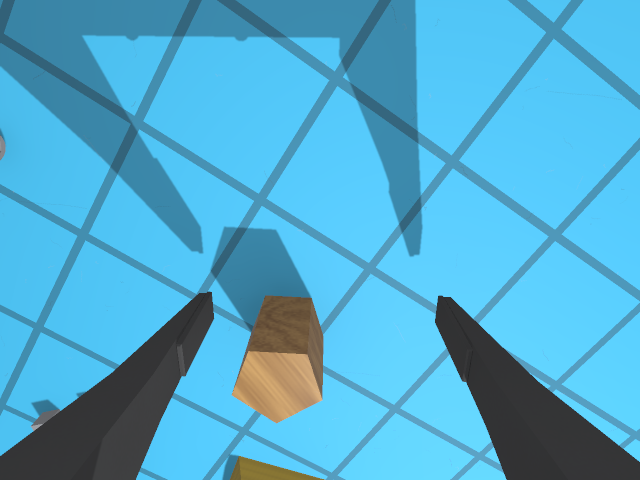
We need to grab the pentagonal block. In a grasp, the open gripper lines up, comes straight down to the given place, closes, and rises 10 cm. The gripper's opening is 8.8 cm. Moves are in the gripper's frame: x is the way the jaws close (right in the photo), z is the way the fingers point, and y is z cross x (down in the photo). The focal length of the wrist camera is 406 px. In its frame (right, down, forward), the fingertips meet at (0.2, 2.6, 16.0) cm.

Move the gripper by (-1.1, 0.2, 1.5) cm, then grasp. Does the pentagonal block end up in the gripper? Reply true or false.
false
